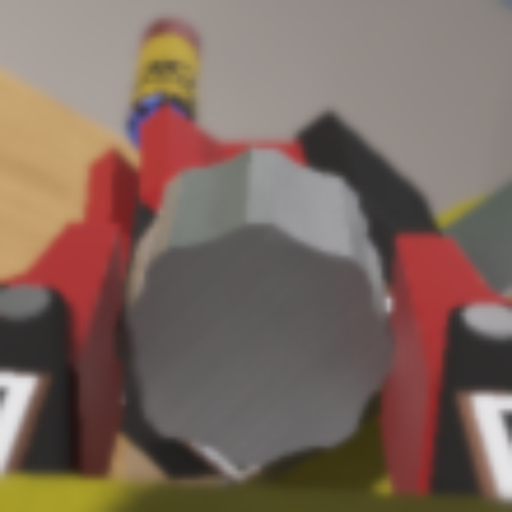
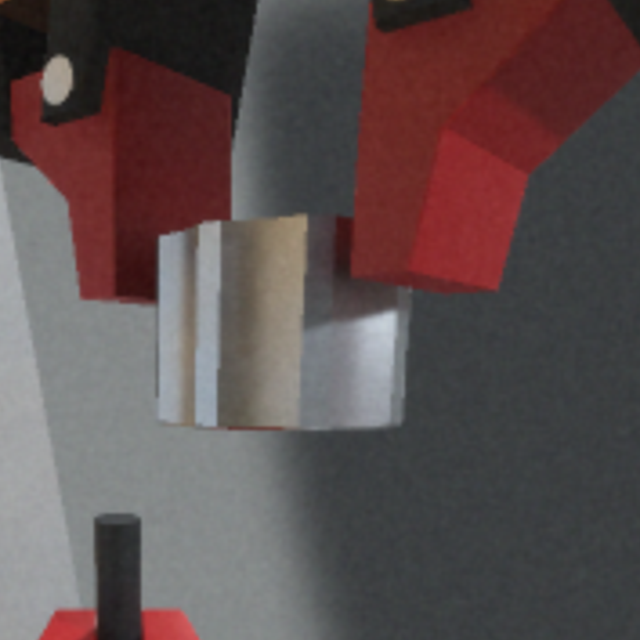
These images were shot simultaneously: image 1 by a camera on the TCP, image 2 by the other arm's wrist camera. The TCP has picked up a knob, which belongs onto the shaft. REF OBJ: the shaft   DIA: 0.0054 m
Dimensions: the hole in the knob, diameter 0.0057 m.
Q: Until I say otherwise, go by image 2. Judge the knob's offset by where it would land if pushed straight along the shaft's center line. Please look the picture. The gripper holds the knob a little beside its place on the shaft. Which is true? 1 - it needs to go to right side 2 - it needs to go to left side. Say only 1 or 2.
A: 2
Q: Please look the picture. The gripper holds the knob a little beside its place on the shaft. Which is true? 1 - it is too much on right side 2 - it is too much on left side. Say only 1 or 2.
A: 1
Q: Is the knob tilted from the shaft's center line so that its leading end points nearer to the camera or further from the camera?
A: nearer
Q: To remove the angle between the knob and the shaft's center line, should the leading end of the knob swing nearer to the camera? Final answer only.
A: no
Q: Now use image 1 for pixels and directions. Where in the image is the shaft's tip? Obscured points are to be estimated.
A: (144, 289)
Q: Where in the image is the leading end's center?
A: (257, 257)
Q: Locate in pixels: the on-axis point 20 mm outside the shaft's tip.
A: (133, 388)
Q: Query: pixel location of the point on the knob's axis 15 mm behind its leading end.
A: (255, 325)
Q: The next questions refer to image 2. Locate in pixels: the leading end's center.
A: (278, 422)
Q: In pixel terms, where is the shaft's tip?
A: (117, 518)
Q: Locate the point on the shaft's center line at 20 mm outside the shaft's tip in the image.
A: (115, 342)
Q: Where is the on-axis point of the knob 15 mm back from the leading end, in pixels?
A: (283, 283)
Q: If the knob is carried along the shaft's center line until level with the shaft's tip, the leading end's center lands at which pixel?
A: (273, 518)
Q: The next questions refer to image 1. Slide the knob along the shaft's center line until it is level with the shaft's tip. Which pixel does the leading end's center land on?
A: (254, 210)
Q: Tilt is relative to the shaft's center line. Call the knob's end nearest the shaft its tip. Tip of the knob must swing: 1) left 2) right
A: 1
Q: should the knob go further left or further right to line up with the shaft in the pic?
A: further left
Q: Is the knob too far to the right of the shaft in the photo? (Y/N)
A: Y
